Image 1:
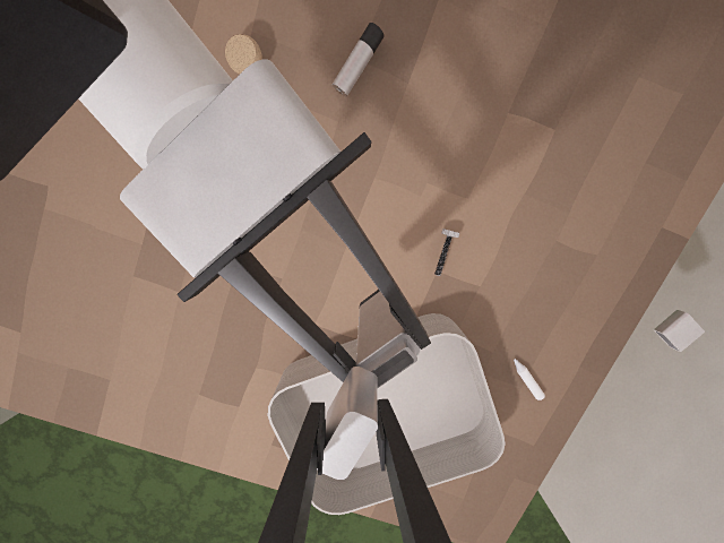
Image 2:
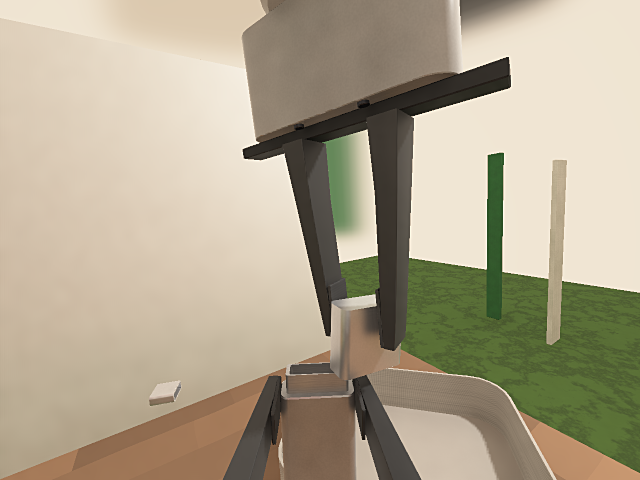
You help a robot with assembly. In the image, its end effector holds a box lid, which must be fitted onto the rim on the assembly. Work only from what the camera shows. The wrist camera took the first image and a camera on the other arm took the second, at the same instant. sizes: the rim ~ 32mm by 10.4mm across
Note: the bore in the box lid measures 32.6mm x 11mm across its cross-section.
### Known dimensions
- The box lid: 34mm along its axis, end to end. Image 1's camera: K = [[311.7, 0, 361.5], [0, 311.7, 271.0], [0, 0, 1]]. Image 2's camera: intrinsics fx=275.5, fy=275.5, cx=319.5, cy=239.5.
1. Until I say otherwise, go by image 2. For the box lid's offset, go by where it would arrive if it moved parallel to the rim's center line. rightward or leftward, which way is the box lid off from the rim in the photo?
rightward
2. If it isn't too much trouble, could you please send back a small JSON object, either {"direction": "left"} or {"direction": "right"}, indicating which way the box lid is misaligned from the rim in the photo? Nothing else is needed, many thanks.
{"direction": "right"}
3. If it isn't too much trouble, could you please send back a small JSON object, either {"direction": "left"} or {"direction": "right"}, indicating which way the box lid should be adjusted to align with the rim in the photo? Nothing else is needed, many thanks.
{"direction": "left"}
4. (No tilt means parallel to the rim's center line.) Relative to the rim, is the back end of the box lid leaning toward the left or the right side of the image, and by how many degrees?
Toward the right side, 3 degrees
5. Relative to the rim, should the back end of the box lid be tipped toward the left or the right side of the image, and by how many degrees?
Toward the left side, 3 degrees
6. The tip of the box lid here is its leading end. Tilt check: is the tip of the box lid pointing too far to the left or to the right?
left
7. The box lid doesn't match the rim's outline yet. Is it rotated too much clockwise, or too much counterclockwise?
It's rotated too much counterclockwise.
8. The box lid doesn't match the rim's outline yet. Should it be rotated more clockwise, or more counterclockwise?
It should be rotated more clockwise.
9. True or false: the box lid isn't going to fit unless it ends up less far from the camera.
True
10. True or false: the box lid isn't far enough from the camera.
False
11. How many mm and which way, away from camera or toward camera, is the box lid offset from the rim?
2 mm away from the camera.
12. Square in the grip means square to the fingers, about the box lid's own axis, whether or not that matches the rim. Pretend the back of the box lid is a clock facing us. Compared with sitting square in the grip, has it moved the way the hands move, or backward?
It has moved the way the hands move, 27°.
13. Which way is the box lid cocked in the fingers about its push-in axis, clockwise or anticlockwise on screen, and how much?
clockwise, 27°
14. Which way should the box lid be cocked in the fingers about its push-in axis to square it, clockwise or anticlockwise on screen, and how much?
anticlockwise, 27°
